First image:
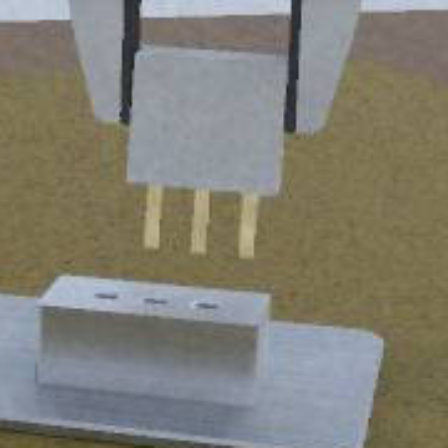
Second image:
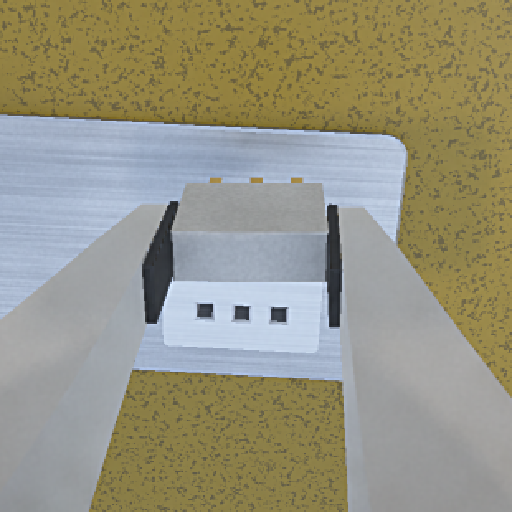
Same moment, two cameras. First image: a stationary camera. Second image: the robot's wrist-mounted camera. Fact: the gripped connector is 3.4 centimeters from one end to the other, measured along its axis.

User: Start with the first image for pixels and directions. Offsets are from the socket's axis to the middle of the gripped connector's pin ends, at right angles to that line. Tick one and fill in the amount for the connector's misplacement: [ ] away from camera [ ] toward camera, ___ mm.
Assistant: Away from camera, 29.8 mm

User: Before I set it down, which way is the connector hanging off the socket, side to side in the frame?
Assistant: Right

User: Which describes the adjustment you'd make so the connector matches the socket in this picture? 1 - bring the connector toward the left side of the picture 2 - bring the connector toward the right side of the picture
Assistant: 1
